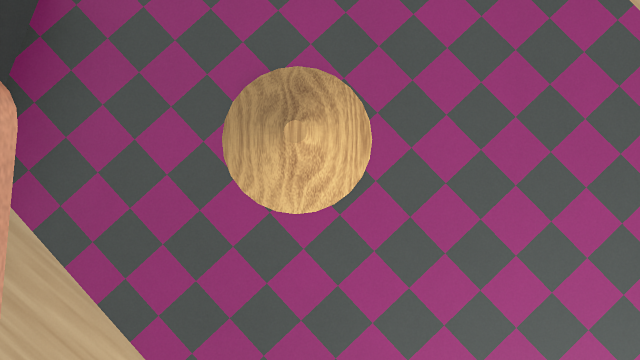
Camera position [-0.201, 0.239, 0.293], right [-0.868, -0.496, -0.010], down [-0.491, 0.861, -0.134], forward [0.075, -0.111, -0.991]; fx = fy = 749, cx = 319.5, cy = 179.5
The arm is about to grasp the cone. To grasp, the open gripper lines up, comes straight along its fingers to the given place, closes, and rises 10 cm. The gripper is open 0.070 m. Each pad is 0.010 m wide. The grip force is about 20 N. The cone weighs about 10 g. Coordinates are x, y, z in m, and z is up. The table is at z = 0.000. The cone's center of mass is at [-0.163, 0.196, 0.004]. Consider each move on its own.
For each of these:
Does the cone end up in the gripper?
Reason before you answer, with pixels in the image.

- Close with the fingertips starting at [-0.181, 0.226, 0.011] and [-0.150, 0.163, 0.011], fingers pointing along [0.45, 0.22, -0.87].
Open fingertips: [298, 223] and [308, 44]
Their height above the table: 0.011 m
Way in: clear.
The fingers overlap it by 0.005 m from their tips.
They meet a corner or a slope.
That's too steep for friction to hold.
Answer: No

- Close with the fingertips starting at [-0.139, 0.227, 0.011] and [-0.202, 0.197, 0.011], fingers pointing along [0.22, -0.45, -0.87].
Open fingertips: [202, 172] and [385, 185]
Their height above the table: 0.011 m
Way in: clear.
Between the pads: nothing. They close 0.003 m short of it.
Answer: No
